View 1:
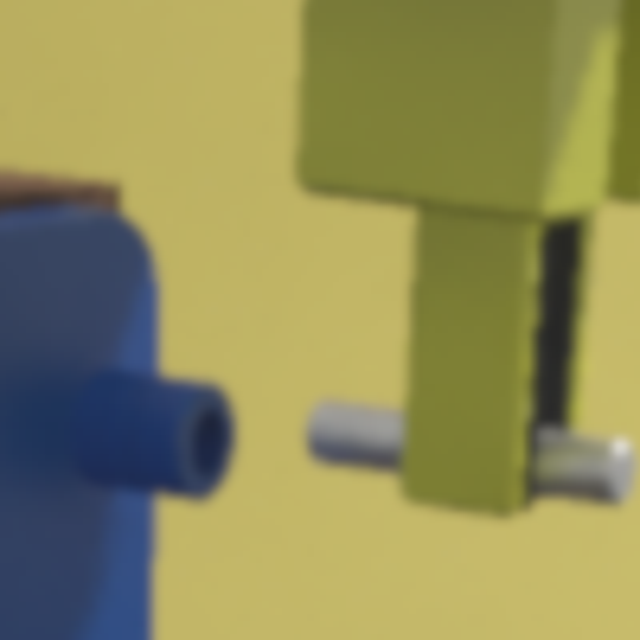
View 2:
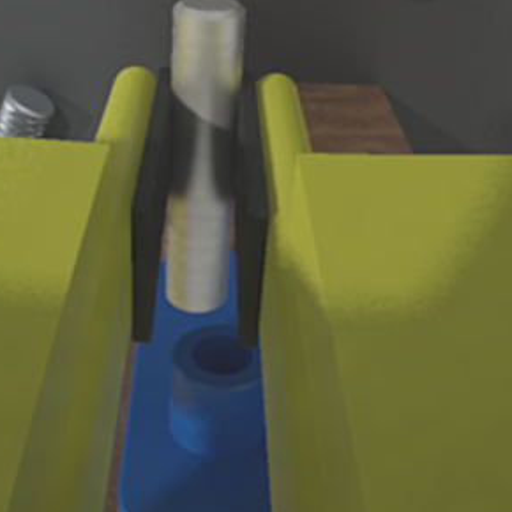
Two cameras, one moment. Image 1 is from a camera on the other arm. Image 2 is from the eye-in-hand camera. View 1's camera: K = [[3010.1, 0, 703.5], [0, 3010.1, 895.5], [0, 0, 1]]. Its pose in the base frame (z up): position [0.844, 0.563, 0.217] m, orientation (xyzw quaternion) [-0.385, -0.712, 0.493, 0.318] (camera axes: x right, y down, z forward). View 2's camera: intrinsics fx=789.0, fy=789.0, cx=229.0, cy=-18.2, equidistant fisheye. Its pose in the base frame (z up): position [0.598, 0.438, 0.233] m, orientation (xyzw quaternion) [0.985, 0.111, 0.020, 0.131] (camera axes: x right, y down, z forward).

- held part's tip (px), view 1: (317, 430)
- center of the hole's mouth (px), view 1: (209, 442)
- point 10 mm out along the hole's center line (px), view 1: (300, 456)
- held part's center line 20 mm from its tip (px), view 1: (503, 457)
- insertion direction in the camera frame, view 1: [-0.94, -0.17, 0.31]
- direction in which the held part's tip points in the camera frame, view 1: [-0.94, -0.17, 0.31]
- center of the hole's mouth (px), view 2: (222, 354)
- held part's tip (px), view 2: (196, 297)
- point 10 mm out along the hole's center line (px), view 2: (226, 287)
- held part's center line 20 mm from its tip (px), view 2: (204, 130)
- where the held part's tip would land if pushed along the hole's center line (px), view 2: (193, 365)
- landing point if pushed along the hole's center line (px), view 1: (225, 417)
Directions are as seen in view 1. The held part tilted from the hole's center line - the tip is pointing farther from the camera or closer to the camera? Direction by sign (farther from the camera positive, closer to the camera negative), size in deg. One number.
0
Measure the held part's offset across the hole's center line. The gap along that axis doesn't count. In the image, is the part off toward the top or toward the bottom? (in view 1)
Top
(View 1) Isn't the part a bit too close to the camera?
No
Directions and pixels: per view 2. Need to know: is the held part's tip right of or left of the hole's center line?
left
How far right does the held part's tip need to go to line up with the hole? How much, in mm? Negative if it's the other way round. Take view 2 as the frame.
3.2
